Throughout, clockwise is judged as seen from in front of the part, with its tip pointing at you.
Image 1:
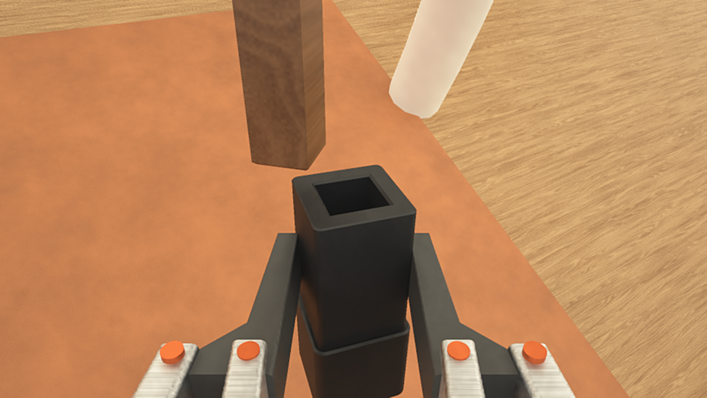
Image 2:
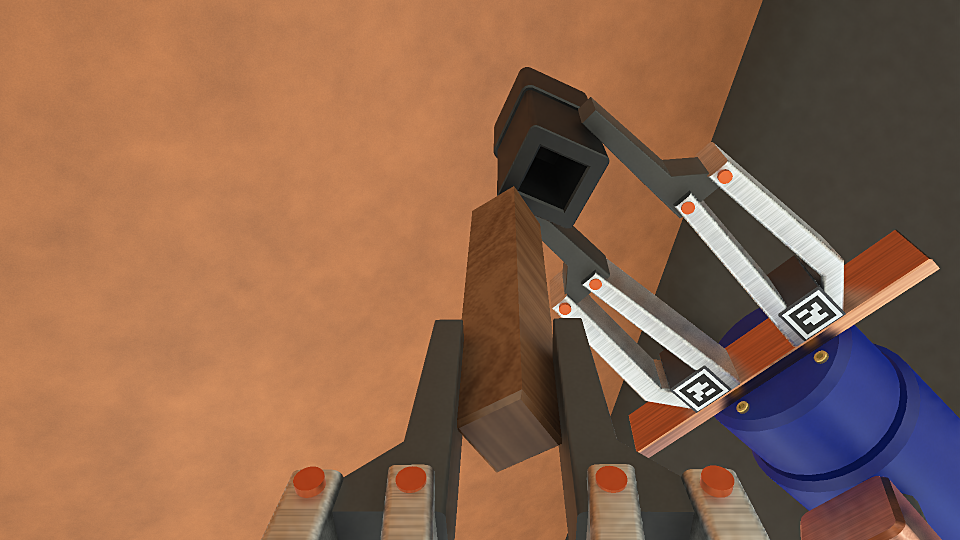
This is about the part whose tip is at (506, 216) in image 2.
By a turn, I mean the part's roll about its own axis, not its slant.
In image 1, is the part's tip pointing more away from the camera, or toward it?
Away

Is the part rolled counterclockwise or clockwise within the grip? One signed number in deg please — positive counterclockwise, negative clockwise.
-32
